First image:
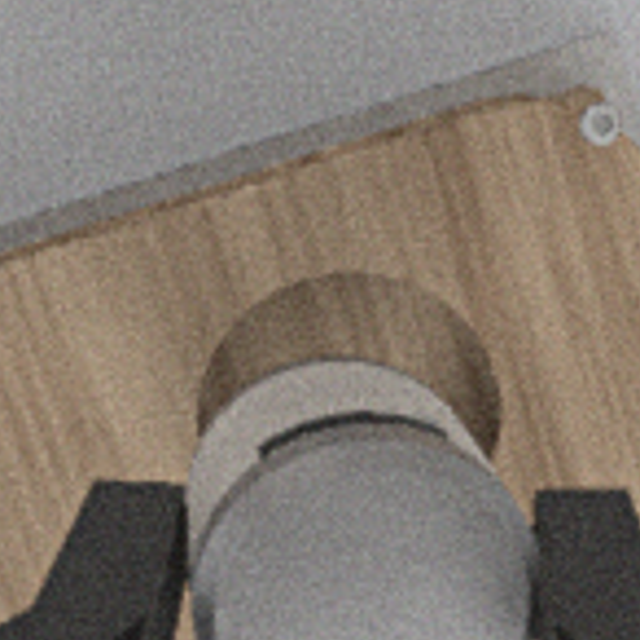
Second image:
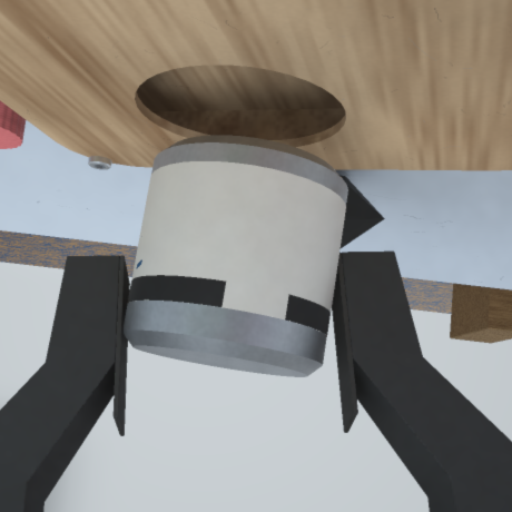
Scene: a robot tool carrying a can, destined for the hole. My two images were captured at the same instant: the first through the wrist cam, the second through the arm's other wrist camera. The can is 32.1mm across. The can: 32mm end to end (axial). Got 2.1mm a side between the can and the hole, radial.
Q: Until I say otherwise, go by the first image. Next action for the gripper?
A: Tilt the can's back end 3.0° left, pivoting on its leading end. Move the can 4 mm right and 4 mm toward the camera. Then guide it straight in.
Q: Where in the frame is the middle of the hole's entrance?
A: (350, 422)
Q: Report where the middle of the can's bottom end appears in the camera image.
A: (330, 489)
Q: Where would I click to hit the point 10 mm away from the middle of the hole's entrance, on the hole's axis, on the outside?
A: (357, 449)
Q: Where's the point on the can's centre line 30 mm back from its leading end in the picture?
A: (370, 605)
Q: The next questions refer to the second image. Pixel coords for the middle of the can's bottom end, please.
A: (251, 168)
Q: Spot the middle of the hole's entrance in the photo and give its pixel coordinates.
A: (239, 112)
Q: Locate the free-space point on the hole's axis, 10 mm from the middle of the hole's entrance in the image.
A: (233, 168)
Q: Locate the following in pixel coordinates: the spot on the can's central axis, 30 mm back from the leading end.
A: (222, 347)
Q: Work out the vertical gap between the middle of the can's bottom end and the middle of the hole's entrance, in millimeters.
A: 11 mm
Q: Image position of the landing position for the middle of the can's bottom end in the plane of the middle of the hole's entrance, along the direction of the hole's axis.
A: (258, 104)
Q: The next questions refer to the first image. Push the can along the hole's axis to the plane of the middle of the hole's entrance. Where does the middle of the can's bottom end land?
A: (324, 457)
